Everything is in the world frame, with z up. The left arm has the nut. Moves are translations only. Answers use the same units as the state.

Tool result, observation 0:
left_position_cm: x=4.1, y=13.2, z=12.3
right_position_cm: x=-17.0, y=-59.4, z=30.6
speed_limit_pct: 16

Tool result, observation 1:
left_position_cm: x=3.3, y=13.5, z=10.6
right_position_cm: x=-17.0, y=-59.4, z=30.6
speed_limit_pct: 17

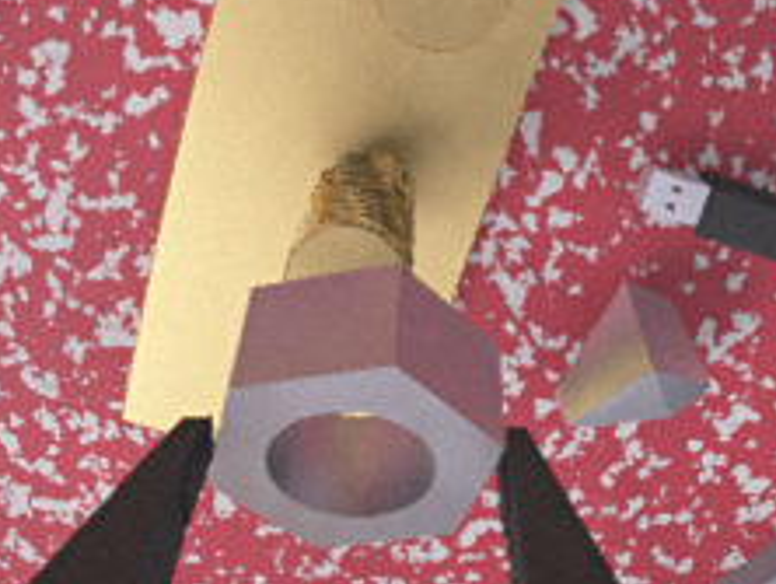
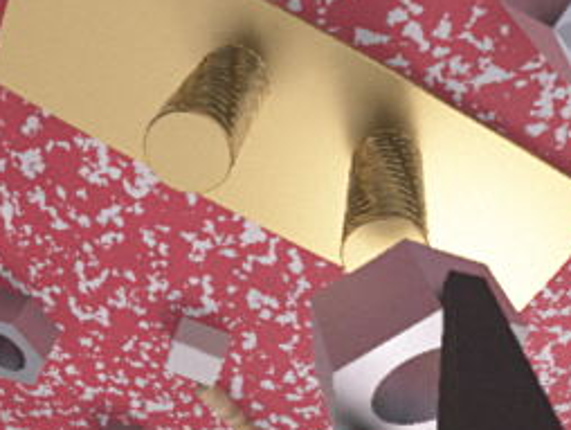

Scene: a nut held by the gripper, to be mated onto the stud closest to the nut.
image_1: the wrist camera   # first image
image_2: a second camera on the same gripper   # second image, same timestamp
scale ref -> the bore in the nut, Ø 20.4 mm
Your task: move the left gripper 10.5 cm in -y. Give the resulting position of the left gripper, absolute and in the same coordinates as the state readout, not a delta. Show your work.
Now at x=3.3, y=13.5, z=10.6
Move by x=0.0, y=-10.5, z=0.0
x: 3.3 + 0.0 = 3.3
y: 13.5 - 10.5 = 3.0
z: 10.6 + 0.0 = 10.6
So: x=3.3, y=3.0, z=10.6
